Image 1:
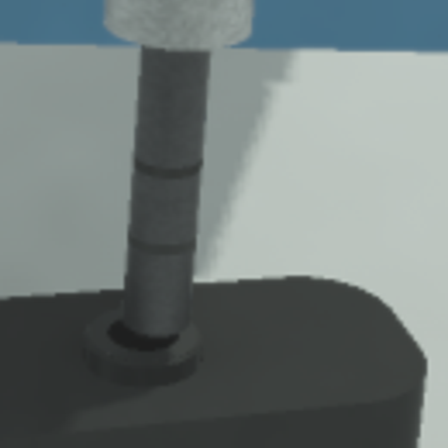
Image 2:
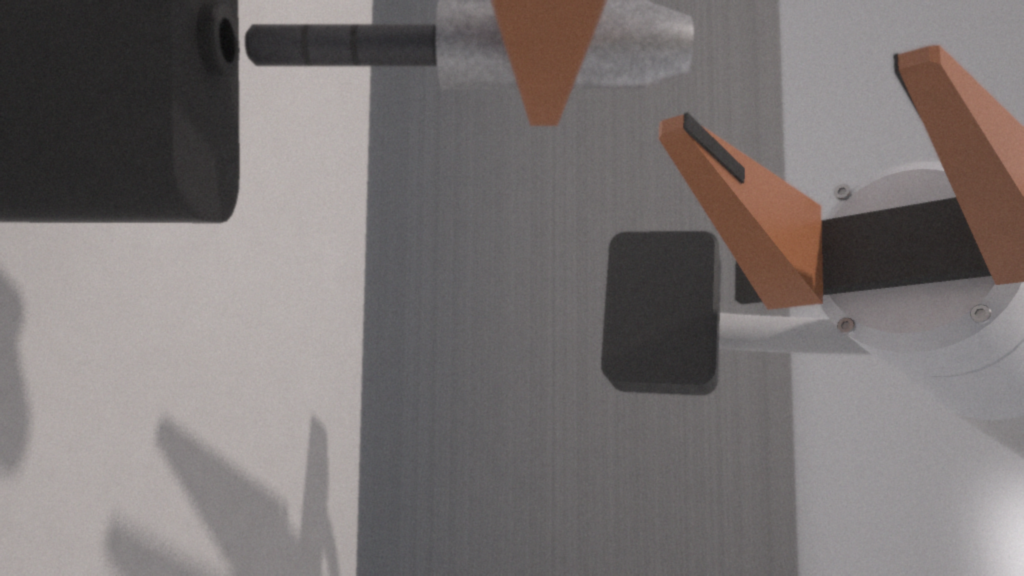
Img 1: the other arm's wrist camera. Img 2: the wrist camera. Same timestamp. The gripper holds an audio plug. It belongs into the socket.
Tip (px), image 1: (155, 328)
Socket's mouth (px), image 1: (143, 333)
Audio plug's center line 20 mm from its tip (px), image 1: (170, 128)
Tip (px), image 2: (249, 45)
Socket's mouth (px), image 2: (227, 40)
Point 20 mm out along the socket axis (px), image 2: (358, 40)
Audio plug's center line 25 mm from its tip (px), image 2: (408, 45)
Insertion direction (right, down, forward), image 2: [-1.00, 0.00, 0.02]
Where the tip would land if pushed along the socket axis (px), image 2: (234, 45)
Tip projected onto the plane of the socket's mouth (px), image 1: (153, 350)
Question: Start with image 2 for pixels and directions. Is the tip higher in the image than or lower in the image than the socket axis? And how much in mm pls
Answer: 0.7 mm lower
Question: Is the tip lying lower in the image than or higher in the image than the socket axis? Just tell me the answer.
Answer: Lower
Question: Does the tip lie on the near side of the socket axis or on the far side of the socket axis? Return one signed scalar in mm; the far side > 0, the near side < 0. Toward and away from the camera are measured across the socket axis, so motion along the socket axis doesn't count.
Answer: 3.2
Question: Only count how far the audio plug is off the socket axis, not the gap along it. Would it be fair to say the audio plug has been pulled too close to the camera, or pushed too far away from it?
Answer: pushed
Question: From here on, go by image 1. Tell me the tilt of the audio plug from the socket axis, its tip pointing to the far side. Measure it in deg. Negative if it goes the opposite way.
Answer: 0
